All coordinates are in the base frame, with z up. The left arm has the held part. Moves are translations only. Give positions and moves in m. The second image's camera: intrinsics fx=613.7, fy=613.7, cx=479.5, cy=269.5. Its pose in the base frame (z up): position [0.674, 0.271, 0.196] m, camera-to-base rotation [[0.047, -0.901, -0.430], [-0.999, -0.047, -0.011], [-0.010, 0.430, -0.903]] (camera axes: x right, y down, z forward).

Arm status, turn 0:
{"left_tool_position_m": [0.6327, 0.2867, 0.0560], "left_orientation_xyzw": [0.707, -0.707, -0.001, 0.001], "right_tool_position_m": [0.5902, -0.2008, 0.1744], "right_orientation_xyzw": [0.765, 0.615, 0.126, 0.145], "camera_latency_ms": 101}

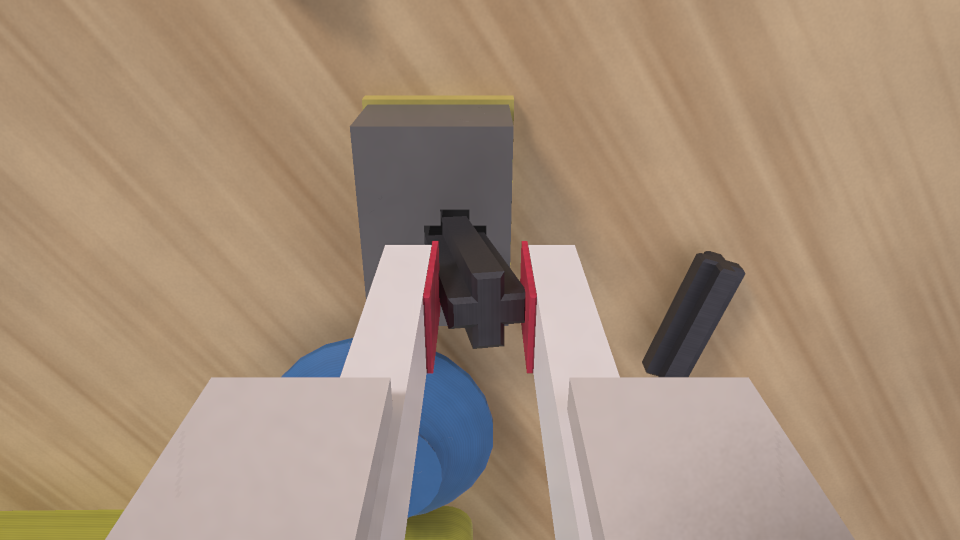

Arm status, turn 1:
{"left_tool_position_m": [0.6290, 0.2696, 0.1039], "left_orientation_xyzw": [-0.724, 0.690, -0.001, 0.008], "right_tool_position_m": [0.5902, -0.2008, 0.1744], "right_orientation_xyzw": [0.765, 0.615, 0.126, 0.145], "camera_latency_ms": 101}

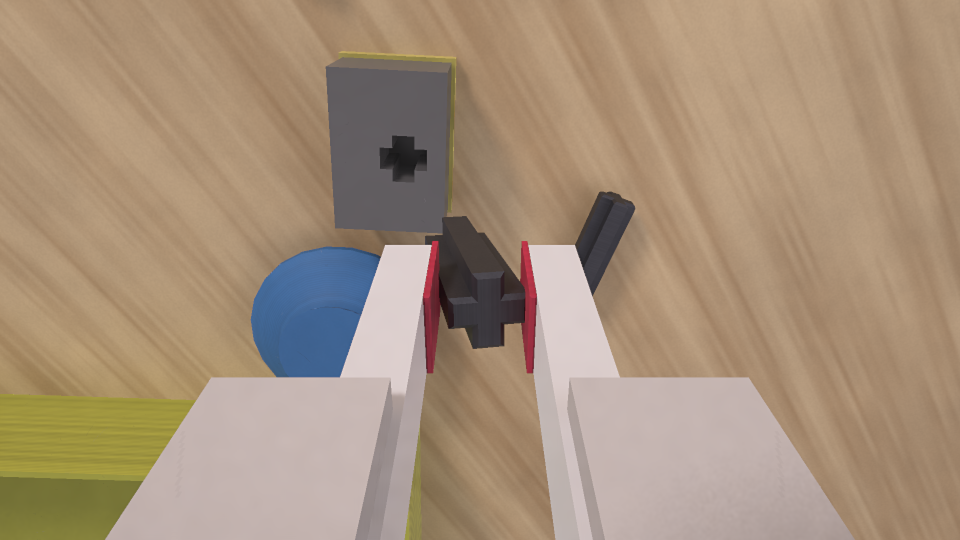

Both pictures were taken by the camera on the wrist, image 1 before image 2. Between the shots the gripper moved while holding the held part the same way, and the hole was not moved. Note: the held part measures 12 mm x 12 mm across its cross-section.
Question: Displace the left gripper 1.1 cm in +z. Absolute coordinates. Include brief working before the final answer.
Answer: Now at [0.6290, 0.2696, 0.1039]
Move by [0.0000, 0.0000, 0.0110]
x: 0.6290 + 0.0000 = 0.6290
y: 0.2696 + 0.0000 = 0.2696
z: 0.1039 + 0.0110 = 0.1149
Final answer: [0.6290, 0.2696, 0.1149]
